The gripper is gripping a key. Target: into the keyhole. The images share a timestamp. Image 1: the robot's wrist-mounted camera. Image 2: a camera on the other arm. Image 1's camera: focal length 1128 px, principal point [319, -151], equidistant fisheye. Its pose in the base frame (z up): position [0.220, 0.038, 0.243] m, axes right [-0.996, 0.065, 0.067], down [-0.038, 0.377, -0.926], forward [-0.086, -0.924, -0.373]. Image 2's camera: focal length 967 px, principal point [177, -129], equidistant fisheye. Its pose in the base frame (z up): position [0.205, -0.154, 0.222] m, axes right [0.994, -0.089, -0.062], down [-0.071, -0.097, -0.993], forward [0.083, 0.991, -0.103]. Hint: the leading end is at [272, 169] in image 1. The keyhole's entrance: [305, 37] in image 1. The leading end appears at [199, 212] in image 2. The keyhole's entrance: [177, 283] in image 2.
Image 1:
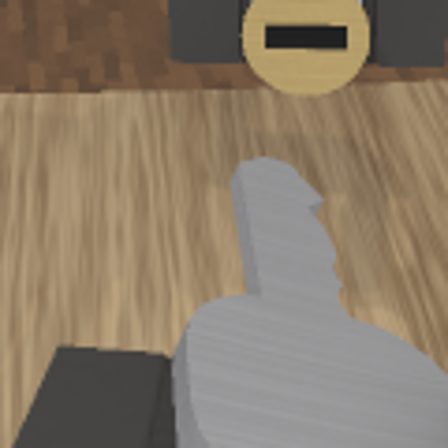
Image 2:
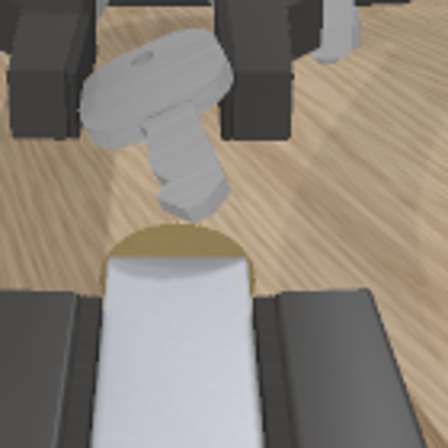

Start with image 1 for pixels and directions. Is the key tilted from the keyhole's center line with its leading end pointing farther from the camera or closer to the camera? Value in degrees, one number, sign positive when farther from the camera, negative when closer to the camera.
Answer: -3
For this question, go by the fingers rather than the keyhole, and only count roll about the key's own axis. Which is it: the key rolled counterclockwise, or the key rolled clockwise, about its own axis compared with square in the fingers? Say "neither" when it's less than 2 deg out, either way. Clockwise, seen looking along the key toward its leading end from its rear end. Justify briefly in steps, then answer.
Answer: Across its leading end, its midline runs from [260, 165] to [284, 172]
Square in the fingers, that would run from [259, 170] to [285, 168]
So it's rolled about 24° clockwise
Answer: clockwise
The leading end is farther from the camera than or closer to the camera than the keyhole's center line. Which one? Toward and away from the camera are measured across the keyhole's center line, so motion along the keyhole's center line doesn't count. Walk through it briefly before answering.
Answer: Image 1: leading end at [272, 169], keyhole at [305, 37]
Image 2: leading end at [199, 212], keyhole at [177, 283]
Let g be the gap along the axis, d the offset away from image 1's camera, and s the offset to the right in image 1
s ≈ -1.9 mm
In image 1 it looks 13.7 mm out along the axis: 0.36 g + 0.93 d + 0.02 s = 13.7
In image 2 it looks 8.5 mm out along the axis: 0.65 g - 0.75 d - 0.08 s = 8.5
Solving: g = 20.7 mm, d = 6.8 mm
Answer: farther
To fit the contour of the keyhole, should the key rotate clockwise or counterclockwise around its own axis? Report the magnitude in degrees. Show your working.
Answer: Across its leading end, its midline runs from [260, 165] to [284, 172]
Matched to the keyhole, that would run from [259, 170] to [285, 168]
So it's rolled about 23° clockwise
Answer: 23 deg counterclockwise
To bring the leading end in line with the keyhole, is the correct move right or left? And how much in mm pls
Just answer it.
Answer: 1.9 mm right
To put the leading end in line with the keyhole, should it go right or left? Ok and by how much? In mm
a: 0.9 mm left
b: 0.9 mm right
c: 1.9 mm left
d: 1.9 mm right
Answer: d
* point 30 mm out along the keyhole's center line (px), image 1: [294, 153]
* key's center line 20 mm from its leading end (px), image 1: [299, 289]
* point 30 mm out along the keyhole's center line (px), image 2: [177, 123]
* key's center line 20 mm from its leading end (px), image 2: [171, 135]
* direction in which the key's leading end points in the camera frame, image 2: [0.17, 0.21, -0.96]
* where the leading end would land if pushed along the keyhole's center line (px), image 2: [203, 332]
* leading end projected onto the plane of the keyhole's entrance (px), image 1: [283, 89]
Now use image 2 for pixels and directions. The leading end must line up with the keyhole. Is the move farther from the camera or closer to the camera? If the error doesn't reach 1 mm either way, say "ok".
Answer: closer
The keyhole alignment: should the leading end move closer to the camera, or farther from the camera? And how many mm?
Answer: 6.7 mm closer
